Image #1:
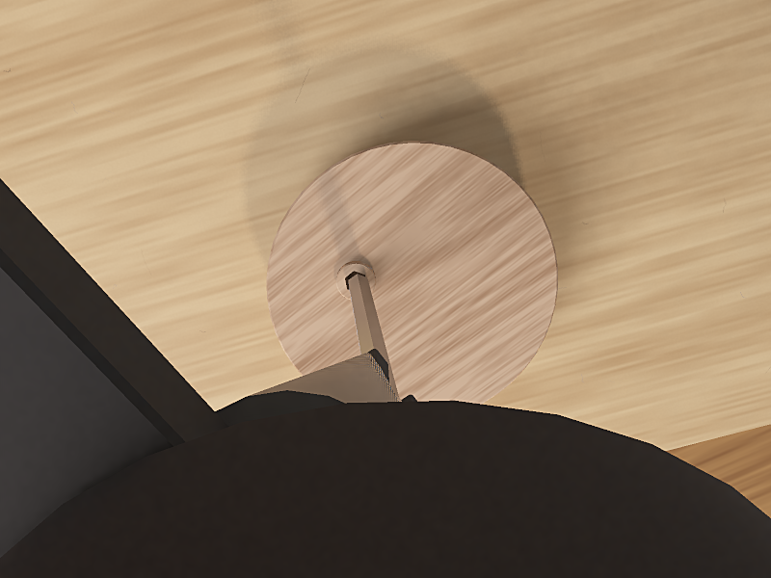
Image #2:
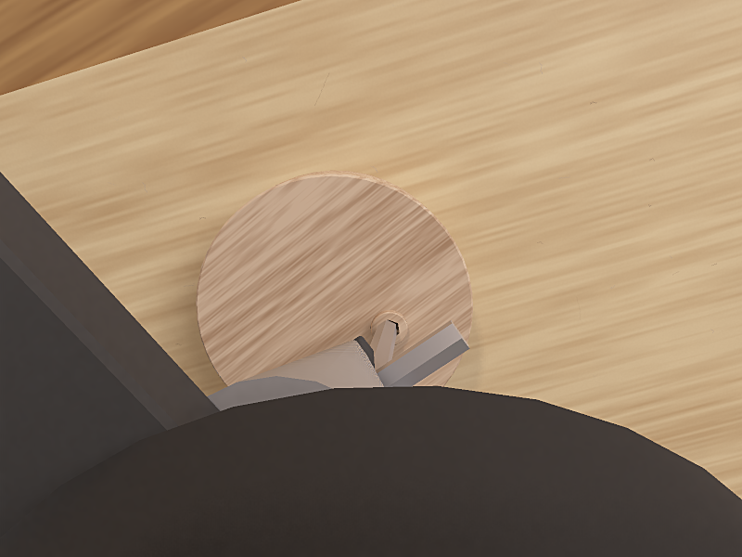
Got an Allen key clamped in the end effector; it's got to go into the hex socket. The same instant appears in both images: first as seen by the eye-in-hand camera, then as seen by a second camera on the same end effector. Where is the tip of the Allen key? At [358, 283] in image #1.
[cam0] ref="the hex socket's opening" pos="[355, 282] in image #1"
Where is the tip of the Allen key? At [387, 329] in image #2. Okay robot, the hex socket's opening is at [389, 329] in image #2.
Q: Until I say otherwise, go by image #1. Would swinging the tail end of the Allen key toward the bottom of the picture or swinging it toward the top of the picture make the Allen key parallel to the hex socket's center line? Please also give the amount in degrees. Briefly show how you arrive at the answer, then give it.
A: Tip at [358, 283]
30 mm back along its center line: [367, 326]
If it were straight, that would be at [355, 310]
The difference has a component of 16.7 px toward the bottom of the picture
At about 3.34 px/mm, that's 16.7 / 3.34 = 5.0 mm
Its tail end leans asin(5.0 / 30) = 10° that way, so its tip points toward the top of the picture
Answer: 10° up
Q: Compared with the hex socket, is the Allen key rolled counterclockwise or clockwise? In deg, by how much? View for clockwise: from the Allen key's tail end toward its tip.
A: 3° clockwise
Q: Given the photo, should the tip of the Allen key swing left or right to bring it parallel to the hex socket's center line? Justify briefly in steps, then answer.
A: Tip at [358, 283]
30 mm back along its center line: [367, 326]
If it were straight, that would be at [355, 310]
The difference has a component of 12.4 px right
At about 3.53 px/mm, that's 12.4 / 3.53 = 3.5 mm
Its tail end leans asin(3.5 / 30) = 7° that way, so its tip points left
Answer: Right
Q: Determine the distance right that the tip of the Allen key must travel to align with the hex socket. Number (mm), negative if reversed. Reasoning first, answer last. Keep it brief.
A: Tip at [358, 283], hex socket at [355, 282]
Gap along the axis ≈ 0.7 mm
Pushed straight in, it lands at [358, 282]
Its miss has a component of 2.4 px right
Scale that way ≈ 2.94 px/mm
Offset = 2.4 / 2.94 = 0.8 mm
Answer: -0.8
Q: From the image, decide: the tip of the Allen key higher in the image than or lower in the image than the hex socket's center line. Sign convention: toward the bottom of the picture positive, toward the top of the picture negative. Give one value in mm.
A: 0.3
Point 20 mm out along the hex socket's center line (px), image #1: [353, 298]
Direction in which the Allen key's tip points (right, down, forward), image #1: [-0.14, -0.42, 0.90]
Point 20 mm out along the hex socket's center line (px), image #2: [393, 352]
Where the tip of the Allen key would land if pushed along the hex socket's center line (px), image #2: [387, 328]
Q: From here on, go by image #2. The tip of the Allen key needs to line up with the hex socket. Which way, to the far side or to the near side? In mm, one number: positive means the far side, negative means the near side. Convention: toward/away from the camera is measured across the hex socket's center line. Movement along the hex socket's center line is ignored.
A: 0.4
